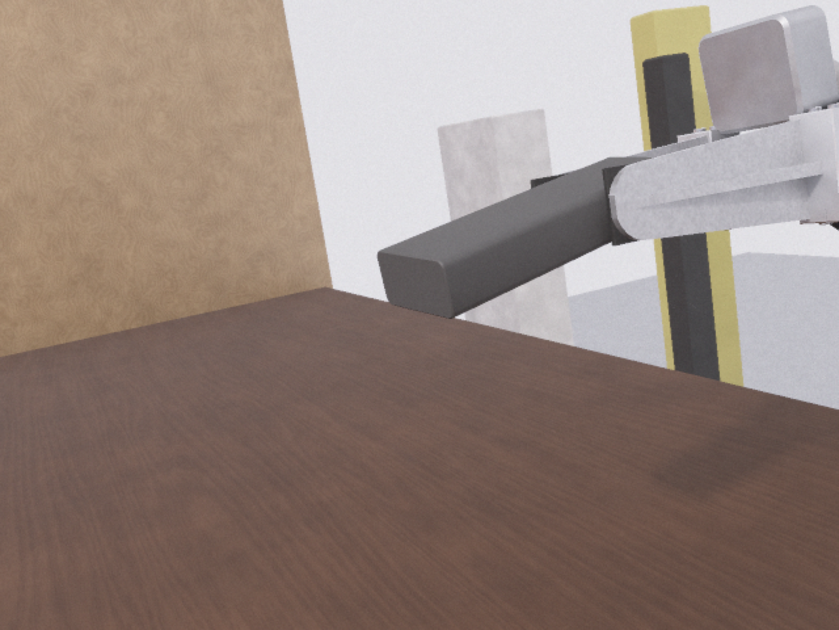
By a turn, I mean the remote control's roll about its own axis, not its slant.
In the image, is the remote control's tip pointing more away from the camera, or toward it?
toward

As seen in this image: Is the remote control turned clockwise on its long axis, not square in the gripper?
yes
